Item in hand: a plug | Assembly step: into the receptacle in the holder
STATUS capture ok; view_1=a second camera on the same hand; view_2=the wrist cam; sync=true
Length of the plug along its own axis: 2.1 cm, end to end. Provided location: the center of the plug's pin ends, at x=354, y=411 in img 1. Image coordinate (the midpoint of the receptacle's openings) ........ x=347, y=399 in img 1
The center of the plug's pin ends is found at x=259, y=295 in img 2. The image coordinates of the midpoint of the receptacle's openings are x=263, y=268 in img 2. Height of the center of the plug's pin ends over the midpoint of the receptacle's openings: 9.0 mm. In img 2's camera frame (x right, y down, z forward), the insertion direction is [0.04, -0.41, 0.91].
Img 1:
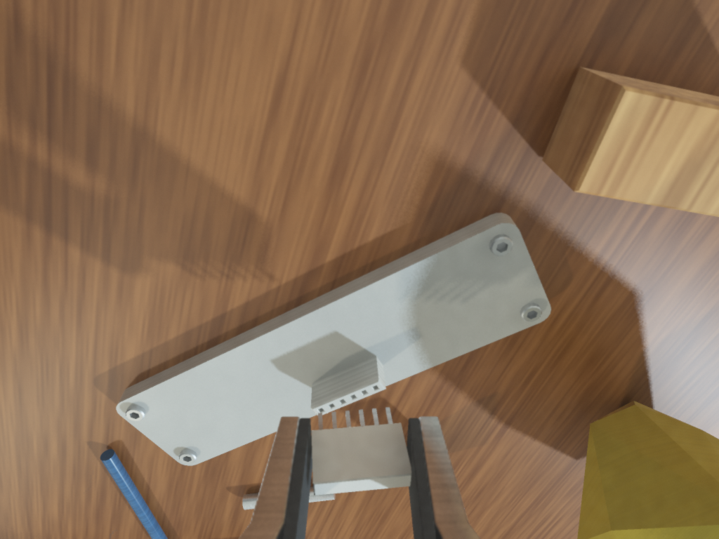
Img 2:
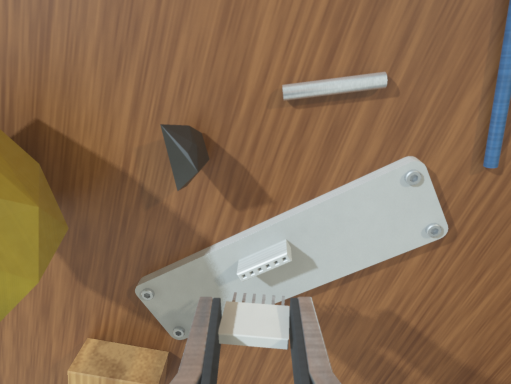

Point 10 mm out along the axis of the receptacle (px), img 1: x=348, y=428
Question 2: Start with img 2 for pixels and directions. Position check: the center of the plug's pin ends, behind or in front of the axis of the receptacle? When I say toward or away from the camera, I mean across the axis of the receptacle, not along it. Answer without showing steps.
Behind
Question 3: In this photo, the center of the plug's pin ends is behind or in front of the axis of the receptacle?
Behind
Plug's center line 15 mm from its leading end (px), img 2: x=254, y=326
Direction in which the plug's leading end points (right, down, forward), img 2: [0.10, -0.41, 0.90]
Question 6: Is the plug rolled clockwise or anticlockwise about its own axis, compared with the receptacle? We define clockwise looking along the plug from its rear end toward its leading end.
Clockwise
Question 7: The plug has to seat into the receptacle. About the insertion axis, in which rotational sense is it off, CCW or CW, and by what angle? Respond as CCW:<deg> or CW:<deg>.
CW:29
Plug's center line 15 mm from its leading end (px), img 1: x=360, y=461
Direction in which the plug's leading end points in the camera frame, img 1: [-0.10, -0.53, 0.84]
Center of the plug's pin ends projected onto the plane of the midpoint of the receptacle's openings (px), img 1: x=353, y=385
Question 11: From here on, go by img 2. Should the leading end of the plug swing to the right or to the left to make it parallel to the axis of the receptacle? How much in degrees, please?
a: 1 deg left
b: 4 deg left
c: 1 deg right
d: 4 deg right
b
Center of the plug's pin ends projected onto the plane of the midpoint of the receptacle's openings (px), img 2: x=260, y=279
